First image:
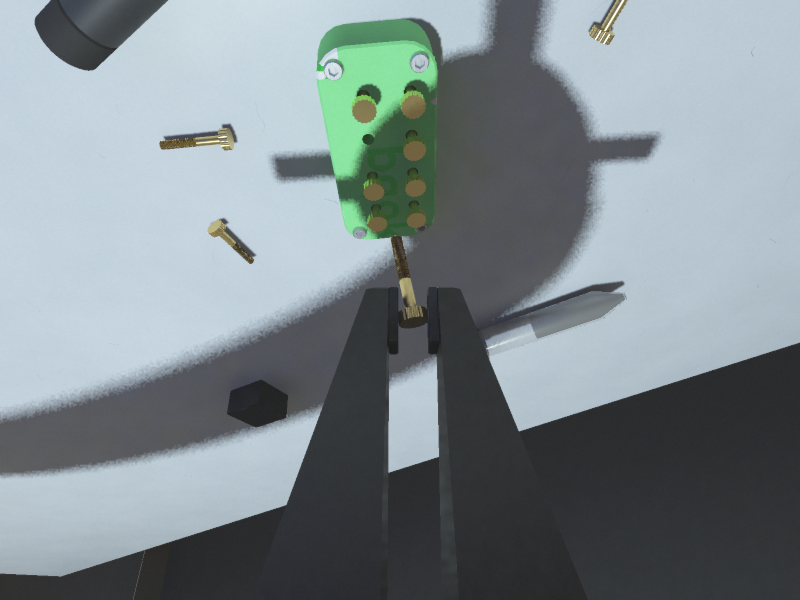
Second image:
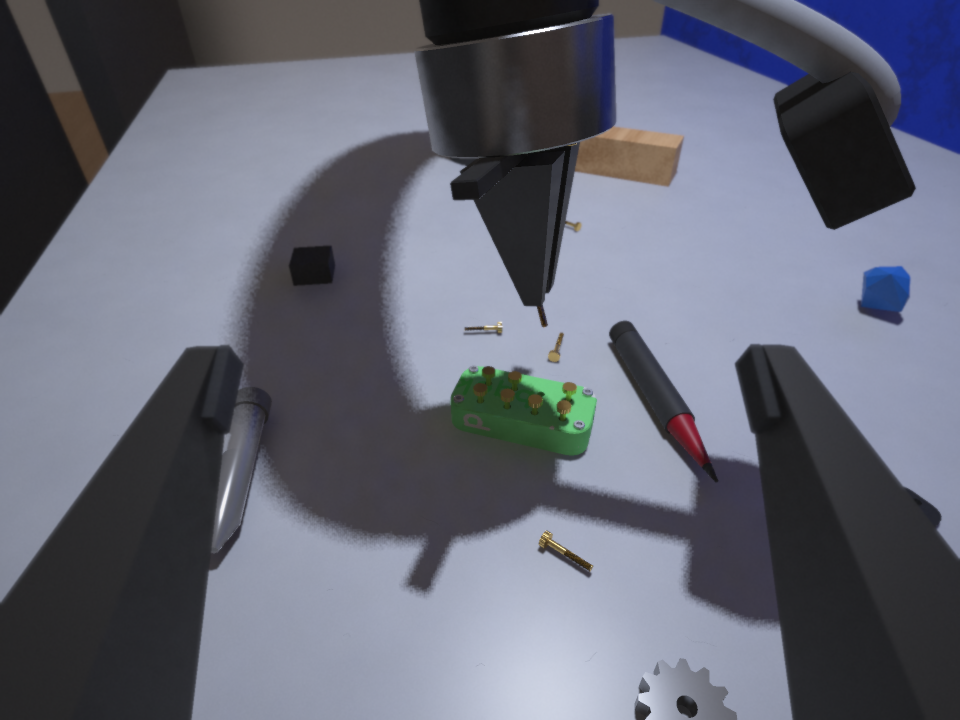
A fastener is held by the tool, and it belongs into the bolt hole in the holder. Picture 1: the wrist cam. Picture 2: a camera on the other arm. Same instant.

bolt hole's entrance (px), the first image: (368, 139)
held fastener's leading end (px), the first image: (396, 238)
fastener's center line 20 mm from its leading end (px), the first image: (411, 308)
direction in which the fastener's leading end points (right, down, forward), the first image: [-0.18, -0.89, 0.41]
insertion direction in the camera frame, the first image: [-0.09, -0.78, 0.62]
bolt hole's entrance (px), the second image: (541, 394)
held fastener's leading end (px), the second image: (544, 325)
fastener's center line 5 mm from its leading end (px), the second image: (542, 316)
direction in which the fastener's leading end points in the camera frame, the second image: [0.27, 0.74, 0.61]
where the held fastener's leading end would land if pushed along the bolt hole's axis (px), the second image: (538, 400)
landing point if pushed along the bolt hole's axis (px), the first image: (383, 137)
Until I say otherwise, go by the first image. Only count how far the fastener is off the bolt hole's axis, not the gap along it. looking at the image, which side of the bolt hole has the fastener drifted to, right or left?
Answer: right
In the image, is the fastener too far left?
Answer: No
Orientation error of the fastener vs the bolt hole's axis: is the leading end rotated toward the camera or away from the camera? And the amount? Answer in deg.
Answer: toward, 14°
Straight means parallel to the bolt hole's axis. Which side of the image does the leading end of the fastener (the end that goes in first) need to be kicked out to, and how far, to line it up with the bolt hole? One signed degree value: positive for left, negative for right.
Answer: -5°
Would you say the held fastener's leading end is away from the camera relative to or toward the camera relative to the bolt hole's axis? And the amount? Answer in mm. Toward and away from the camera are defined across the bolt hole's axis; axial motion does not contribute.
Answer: 0 mm
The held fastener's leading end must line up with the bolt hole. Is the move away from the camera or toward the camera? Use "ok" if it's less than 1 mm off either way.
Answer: ok
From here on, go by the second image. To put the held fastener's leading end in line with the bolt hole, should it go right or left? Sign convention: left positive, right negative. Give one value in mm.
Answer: -1
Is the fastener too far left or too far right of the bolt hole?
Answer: left
